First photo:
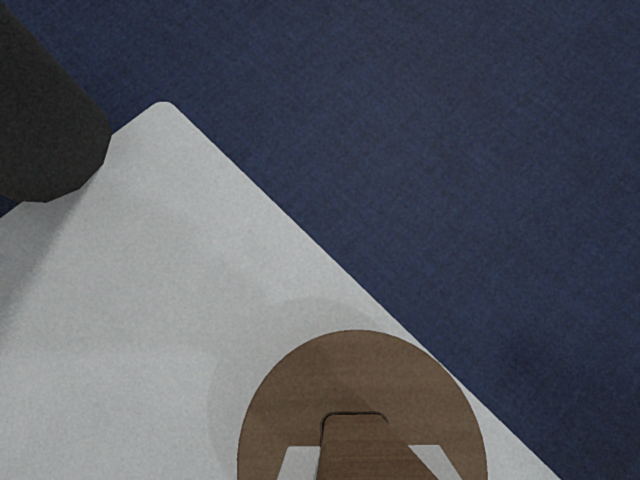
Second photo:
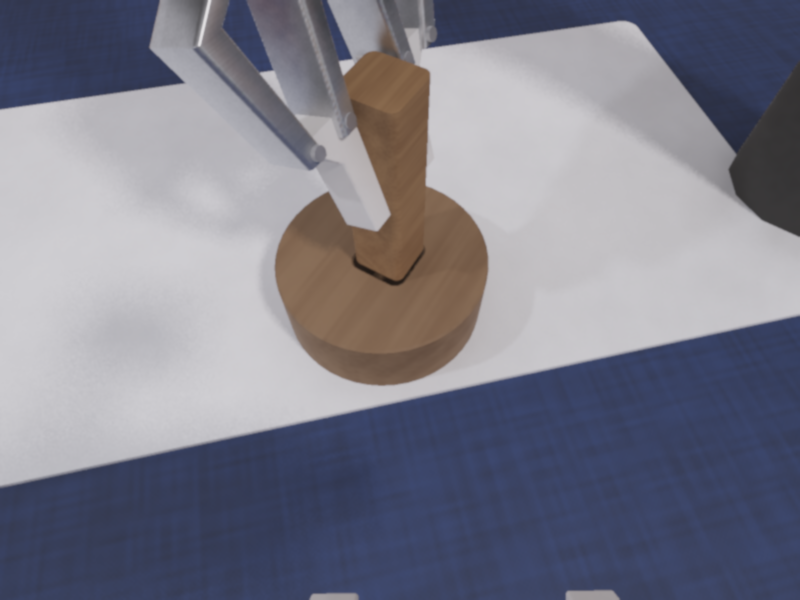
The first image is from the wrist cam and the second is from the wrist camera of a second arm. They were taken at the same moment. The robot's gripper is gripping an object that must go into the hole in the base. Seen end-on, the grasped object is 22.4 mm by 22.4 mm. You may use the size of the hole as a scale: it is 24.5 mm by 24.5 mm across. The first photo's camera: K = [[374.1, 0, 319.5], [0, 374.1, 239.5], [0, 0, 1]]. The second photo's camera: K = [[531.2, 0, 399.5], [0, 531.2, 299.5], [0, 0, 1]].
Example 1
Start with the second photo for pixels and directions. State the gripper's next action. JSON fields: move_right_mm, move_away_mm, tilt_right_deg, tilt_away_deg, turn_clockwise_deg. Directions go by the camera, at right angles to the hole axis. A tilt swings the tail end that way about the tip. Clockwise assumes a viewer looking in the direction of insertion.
{"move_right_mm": -0.7, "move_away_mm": 0.6, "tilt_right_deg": 0, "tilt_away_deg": 0, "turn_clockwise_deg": 0}
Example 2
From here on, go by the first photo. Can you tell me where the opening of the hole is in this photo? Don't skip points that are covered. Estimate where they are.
[355, 450]
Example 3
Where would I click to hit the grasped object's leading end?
[355, 448]
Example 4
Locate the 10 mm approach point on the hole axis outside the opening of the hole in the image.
[356, 456]
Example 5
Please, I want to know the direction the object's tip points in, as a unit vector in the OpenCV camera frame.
[0.04, 0.31, 0.95]
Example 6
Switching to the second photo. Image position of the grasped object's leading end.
[390, 252]
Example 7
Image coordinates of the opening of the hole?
[388, 255]
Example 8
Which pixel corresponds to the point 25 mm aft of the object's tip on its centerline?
[388, 213]
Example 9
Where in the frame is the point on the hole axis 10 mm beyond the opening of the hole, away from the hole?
[388, 240]
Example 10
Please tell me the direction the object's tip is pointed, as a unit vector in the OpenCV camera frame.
[0.01, 0.52, 0.85]
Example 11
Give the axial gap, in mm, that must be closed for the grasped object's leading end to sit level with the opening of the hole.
2.5 mm
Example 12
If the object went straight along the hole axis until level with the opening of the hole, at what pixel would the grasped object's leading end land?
[390, 256]
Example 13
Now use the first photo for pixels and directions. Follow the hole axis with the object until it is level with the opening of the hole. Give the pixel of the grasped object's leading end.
[355, 447]
